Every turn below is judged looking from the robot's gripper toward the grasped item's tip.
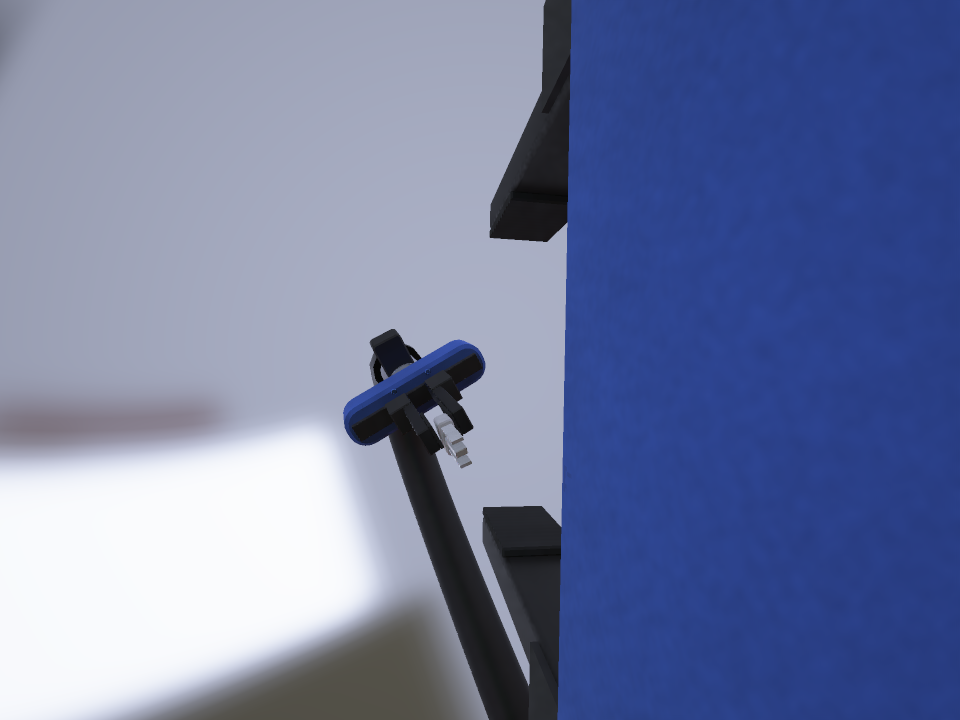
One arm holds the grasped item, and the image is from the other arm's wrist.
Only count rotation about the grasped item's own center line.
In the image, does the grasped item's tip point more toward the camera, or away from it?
Toward
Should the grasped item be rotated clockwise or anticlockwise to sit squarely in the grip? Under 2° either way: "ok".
Clockwise
